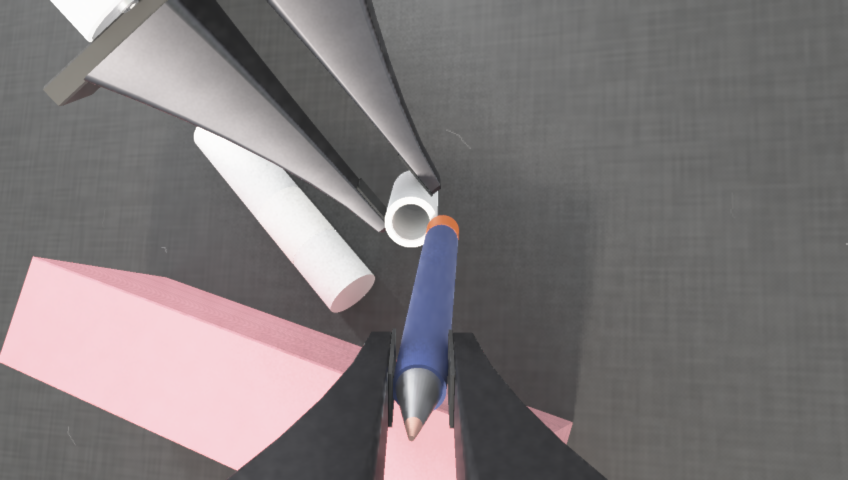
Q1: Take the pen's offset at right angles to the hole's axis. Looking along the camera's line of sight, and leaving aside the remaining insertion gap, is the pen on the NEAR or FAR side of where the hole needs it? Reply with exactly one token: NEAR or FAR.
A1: FAR
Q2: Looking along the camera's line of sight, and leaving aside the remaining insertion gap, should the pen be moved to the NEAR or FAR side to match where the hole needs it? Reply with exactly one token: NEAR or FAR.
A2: NEAR
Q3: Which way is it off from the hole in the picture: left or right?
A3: Right
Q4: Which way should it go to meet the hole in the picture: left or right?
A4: Left
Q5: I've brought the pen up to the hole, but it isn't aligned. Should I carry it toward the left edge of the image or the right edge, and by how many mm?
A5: The left edge, 8.2 mm
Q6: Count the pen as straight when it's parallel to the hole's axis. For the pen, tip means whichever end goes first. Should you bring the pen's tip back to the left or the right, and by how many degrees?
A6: The left, 2°
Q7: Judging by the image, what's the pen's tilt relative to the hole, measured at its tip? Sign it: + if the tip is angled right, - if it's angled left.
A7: 2°
